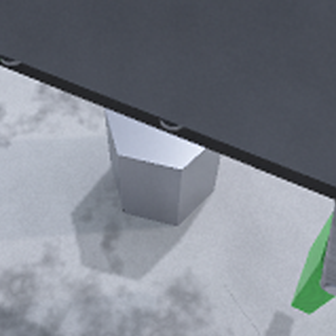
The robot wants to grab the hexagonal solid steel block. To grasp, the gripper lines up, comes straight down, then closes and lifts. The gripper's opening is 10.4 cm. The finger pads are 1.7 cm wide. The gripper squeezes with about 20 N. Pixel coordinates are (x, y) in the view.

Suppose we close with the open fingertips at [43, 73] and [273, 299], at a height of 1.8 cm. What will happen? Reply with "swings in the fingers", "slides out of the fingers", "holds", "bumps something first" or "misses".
holds
